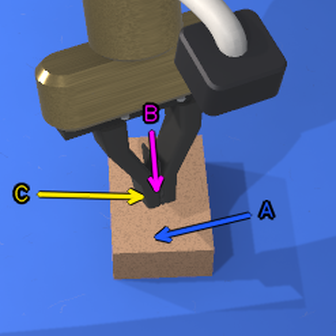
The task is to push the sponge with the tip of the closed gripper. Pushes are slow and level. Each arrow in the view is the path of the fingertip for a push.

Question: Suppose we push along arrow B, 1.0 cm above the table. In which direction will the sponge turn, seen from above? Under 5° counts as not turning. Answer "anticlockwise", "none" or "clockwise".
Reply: none
